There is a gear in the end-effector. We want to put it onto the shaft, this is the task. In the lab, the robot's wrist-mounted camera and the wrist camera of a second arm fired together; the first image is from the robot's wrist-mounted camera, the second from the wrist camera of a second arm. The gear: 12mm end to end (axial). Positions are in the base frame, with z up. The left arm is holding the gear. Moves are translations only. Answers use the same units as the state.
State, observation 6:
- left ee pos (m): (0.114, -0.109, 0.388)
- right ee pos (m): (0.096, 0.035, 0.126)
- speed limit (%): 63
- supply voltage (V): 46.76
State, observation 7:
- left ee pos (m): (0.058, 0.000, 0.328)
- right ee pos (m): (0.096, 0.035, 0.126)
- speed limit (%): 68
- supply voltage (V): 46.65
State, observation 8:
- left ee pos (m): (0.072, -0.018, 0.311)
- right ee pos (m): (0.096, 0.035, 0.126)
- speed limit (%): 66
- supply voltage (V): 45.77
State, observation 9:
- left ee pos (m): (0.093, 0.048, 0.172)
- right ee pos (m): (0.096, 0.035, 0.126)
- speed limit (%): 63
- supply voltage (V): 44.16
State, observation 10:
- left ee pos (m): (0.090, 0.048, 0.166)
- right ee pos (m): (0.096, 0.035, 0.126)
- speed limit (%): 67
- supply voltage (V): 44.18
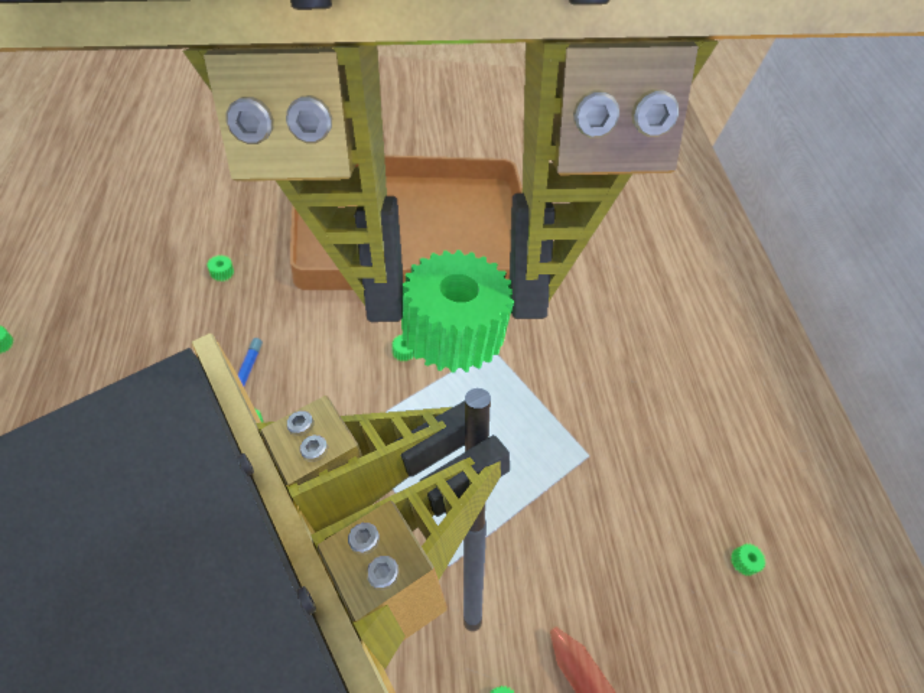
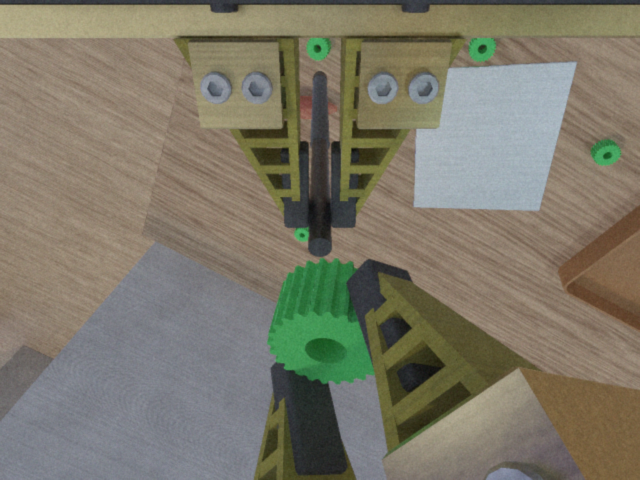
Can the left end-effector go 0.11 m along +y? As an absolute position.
(0.090, 0.158, 0.166)
